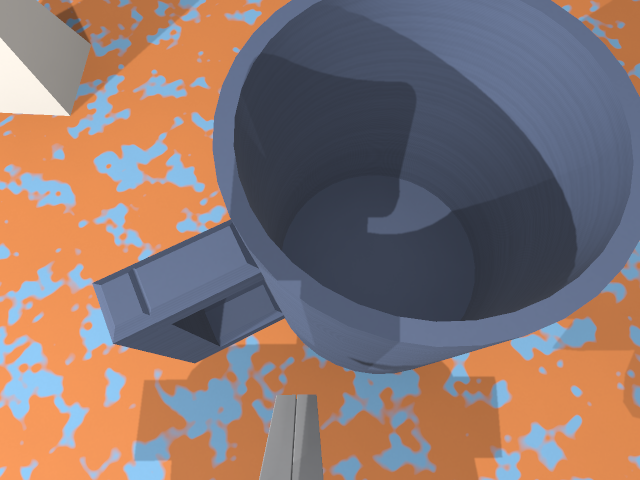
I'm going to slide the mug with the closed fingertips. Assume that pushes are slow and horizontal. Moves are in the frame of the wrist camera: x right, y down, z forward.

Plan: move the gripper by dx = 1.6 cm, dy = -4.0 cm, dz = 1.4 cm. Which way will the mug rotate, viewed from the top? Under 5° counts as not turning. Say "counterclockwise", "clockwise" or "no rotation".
no rotation

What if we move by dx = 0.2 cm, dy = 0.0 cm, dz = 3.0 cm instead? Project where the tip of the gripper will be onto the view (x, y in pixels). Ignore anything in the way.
(309, 377)

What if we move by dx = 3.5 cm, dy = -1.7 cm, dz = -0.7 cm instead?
(468, 351)
